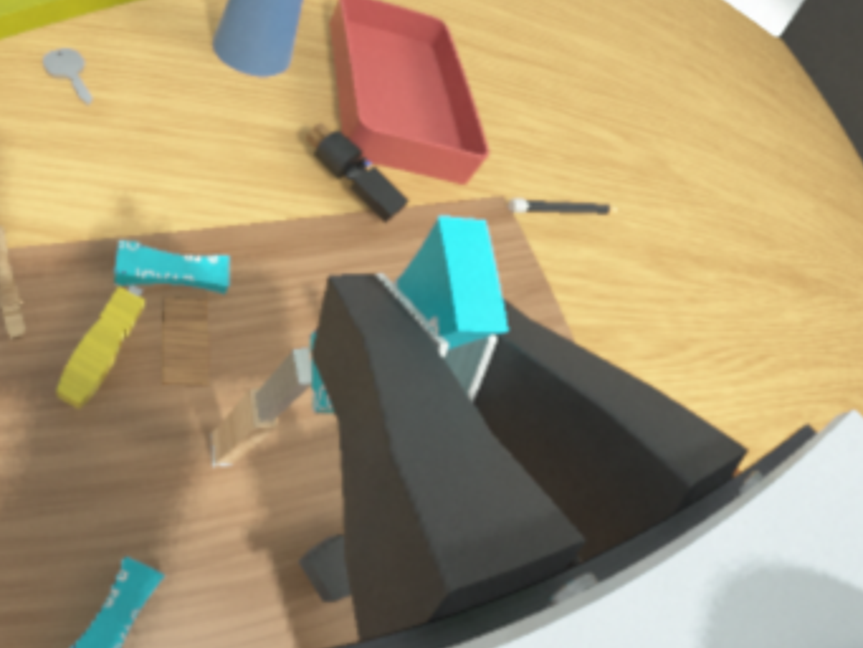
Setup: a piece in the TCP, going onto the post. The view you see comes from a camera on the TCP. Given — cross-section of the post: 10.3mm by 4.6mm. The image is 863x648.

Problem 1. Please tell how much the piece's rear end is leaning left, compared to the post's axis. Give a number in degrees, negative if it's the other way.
1
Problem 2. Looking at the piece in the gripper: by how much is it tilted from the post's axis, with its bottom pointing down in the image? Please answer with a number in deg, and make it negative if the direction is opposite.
-6
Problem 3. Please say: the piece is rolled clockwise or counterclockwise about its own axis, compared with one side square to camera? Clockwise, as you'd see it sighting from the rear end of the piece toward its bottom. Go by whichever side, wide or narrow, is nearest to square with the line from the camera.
clockwise
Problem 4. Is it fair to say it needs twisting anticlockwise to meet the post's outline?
Yes
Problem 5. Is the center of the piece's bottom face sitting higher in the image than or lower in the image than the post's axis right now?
lower
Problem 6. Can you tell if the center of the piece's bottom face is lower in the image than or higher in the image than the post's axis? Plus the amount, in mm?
lower, 13.1 mm
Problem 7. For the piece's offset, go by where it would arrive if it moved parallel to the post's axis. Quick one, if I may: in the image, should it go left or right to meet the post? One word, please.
right
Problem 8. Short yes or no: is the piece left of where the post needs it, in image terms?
Yes
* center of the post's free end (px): [303, 365]
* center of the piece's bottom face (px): [338, 373]
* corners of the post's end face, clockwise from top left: [293, 349], [308, 348], [314, 382], [299, 383]
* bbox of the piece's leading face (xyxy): [309, 332, 366, 414]
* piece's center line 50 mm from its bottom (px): [456, 285]
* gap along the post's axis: 29.8 mm
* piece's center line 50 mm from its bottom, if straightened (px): [455, 257]
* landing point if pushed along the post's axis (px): [295, 411]
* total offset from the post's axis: 13.7 mm
